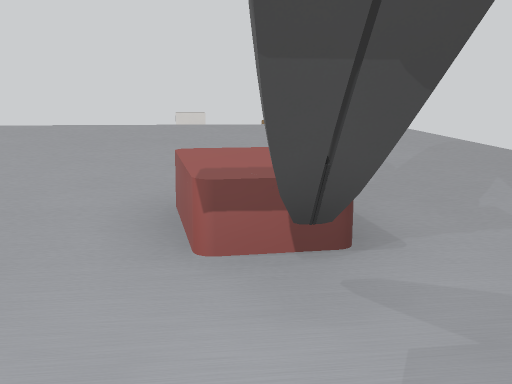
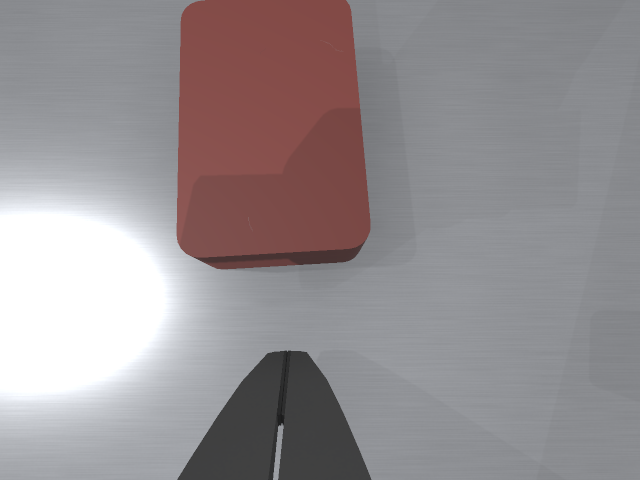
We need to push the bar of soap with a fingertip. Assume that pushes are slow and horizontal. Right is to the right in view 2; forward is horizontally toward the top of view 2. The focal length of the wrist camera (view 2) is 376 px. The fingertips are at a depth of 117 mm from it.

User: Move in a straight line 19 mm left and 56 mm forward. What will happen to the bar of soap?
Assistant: It slides, and turns clockwise by about 10° (seen from above).

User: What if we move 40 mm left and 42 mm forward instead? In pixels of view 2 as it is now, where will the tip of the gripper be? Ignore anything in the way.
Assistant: [169, 222]

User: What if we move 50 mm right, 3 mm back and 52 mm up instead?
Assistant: [549, 403]

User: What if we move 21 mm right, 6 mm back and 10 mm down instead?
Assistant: [351, 371]
